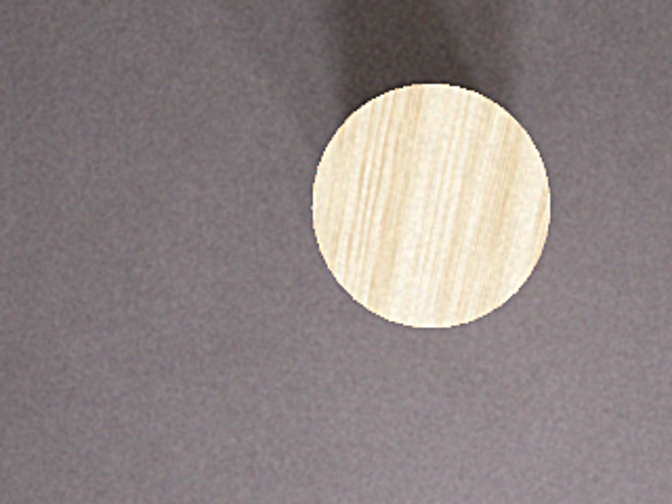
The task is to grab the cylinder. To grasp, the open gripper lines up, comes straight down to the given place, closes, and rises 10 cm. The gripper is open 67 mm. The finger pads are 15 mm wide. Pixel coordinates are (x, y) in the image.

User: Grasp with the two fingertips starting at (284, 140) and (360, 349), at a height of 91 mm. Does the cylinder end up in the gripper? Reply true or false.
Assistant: false
